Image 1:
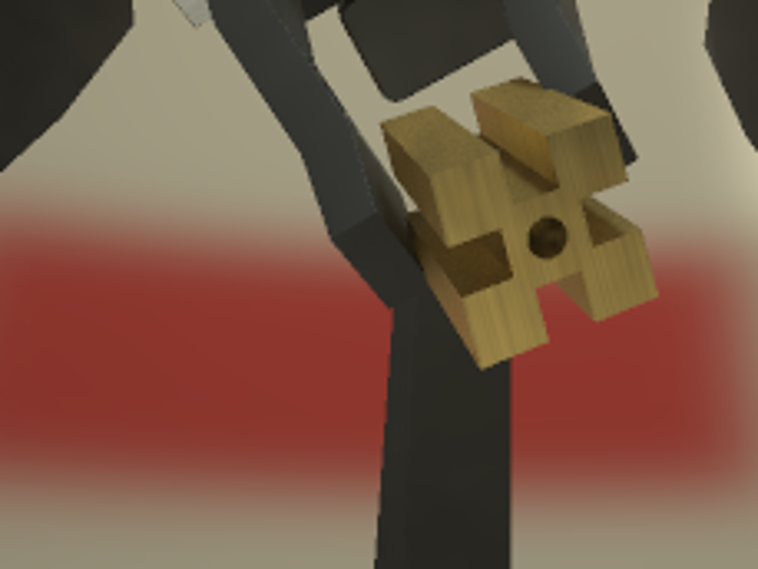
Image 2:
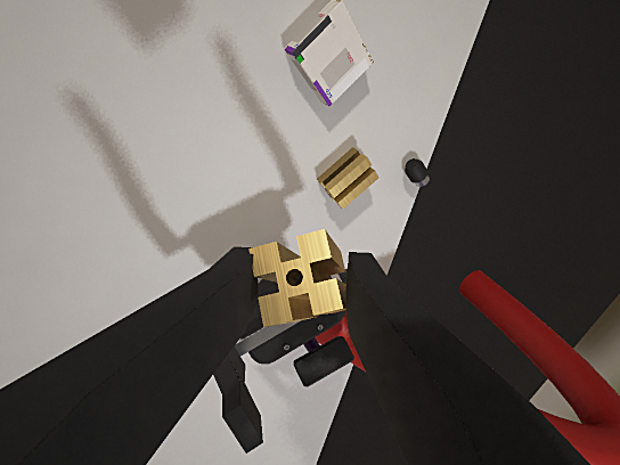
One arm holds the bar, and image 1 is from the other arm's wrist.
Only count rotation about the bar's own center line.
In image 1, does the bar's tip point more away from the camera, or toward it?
Toward

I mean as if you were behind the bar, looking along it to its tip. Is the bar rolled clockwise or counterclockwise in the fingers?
Counterclockwise
